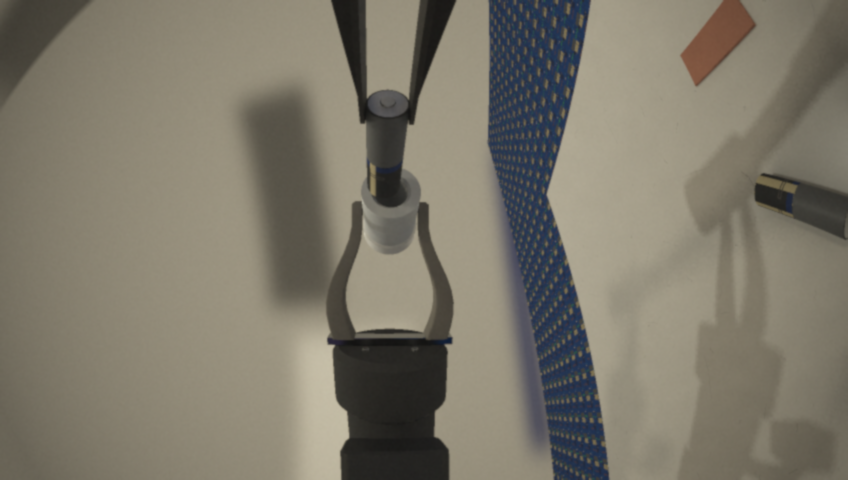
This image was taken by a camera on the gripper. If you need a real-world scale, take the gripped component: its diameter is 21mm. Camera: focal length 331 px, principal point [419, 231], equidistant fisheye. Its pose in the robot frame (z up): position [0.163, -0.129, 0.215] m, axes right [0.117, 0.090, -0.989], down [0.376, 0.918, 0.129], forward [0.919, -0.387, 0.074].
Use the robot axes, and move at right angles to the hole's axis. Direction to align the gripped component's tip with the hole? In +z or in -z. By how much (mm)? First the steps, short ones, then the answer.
Move right ≈ 5.0 mm, along [0.22, 0.07, -0.97]
Move away from the camera ≈ -2.0 mm, along [0.02, -1.00, -0.07]
z: 5.0 × -0.97 + -2.0 × -0.07 = -4.7 mm
So: -z, 4.7 mm
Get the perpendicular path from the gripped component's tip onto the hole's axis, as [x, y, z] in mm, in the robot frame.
[1.0, 2.4, -4.7]
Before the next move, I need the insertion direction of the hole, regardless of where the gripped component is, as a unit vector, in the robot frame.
[0.98, 0.00, 0.22]
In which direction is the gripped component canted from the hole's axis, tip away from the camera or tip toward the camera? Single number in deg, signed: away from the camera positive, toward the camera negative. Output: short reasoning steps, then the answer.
Tip at [383, 184]
50 mm back along its center line: [386, 131]
If it were straight, that would be at [384, 134]
The difference has a component of 2.7 px away from the camera
At about 1.47 px/mm, that's 2.7 / 1.47 = 1.8 mm
Its rear end leans asin(1.8 / 50) = 2° that way, so its tip points toward the camera
So: -2
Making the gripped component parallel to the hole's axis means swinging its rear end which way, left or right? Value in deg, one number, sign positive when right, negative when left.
-1
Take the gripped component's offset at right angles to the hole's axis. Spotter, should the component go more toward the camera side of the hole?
Yes
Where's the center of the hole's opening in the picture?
[391, 190]
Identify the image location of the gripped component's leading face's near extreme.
[383, 198]
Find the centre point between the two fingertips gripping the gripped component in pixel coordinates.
[387, 115]
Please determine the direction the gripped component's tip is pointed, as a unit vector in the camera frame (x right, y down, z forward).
[-0.12, 0.43, 0.90]
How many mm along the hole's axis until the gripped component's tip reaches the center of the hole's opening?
4.3 mm
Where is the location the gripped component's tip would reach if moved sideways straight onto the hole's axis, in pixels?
[391, 187]
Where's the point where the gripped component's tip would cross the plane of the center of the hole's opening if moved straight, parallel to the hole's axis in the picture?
[383, 188]
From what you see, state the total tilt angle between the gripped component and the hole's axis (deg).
2°
